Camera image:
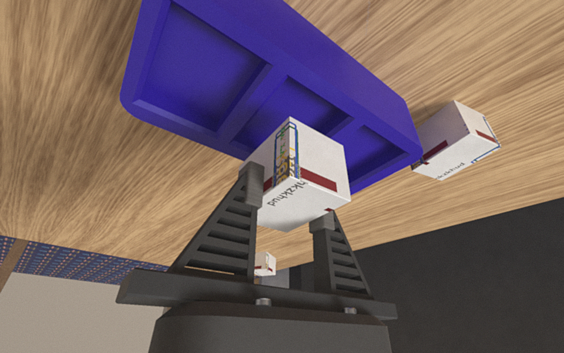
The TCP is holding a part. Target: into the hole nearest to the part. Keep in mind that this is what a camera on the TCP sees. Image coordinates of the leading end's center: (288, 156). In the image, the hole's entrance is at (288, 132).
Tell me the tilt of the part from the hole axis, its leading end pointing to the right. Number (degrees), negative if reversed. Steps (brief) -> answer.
Leading end at (288, 156)
20 mm back along its center line: (288, 193)
If it were straight, that would be at (288, 193)
The difference has a component of 0.0 px to the right
At about 2.36 px/mm, that's 0.0 / 2.36 = 0.0 mm
Its back end leans asin(0.0 / 20) = 0° that way
=> 0

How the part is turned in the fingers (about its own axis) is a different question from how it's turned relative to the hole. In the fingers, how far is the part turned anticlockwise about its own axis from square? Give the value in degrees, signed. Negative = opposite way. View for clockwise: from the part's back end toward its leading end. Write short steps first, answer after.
Across its leading end, its midline runs from (261, 144) to (312, 167)
Square in the fingers, that would run from (261, 144) to (312, 167)
So it's rolled about 0°
=> 0
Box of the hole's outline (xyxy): [233, 80, 349, 166]
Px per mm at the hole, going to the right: 2.0
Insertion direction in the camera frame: [0.00, -0.84, 0.54]
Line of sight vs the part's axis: 52 deg
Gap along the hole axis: 15.1 mm
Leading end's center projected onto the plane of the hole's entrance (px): (288, 132)
